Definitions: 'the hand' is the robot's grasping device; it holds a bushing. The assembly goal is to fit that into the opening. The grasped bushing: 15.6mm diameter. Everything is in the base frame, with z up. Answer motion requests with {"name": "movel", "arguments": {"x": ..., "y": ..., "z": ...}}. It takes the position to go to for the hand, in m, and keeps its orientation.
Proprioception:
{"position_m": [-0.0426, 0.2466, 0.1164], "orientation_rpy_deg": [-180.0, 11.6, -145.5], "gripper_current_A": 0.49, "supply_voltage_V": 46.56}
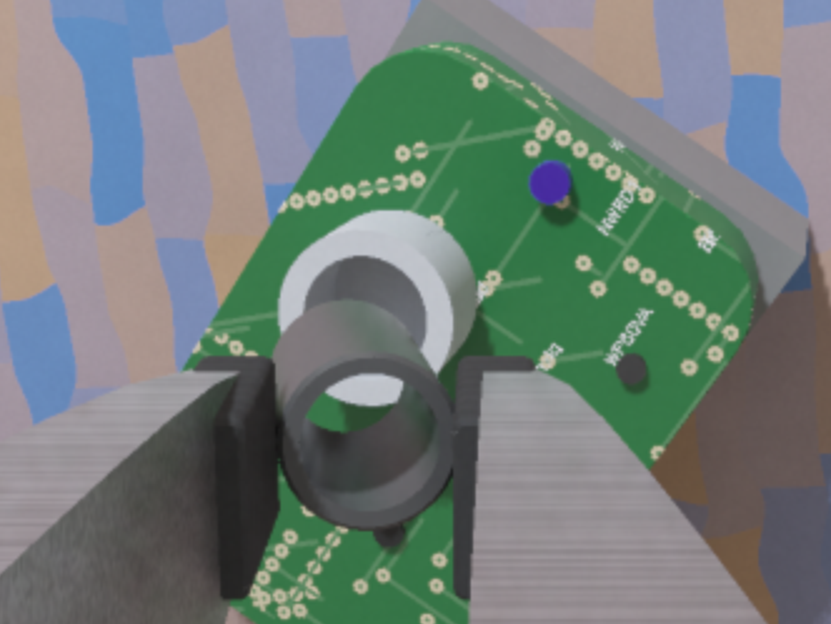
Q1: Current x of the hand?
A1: -0.0426 m
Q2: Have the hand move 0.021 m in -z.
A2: {"name": "movel", "arguments": {"x": -0.0426, "y": 0.2466, "z": 0.0954}}
